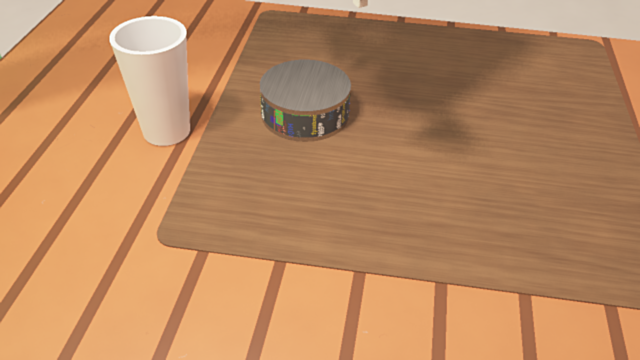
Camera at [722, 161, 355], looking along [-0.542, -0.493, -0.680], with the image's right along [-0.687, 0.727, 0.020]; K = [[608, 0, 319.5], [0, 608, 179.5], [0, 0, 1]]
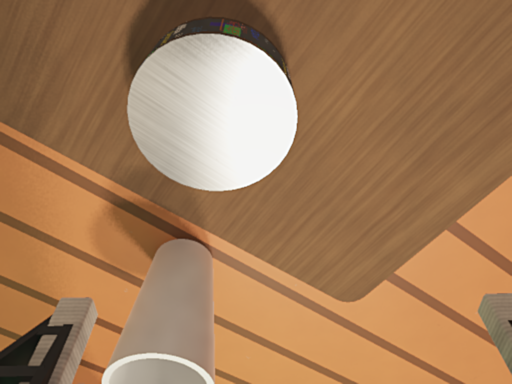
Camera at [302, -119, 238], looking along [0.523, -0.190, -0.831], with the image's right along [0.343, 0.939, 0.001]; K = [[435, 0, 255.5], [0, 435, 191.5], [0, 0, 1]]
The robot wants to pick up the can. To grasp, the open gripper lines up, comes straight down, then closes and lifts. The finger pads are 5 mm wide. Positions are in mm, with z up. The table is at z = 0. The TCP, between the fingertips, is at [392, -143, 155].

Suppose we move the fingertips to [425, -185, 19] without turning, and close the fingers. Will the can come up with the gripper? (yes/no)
no

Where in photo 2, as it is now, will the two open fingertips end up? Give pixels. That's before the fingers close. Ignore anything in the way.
[134, 181] and [312, 179]
